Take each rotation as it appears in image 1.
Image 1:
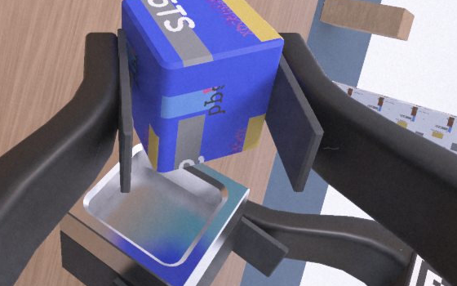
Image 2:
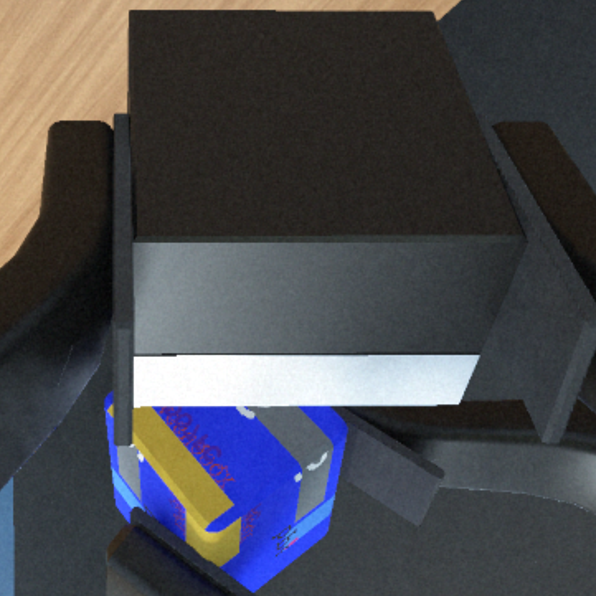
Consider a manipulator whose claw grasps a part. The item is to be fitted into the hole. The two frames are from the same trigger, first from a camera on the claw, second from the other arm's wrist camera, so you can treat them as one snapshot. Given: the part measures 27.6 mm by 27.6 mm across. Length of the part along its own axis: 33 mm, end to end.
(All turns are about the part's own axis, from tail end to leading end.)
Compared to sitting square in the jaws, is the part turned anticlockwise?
Yes
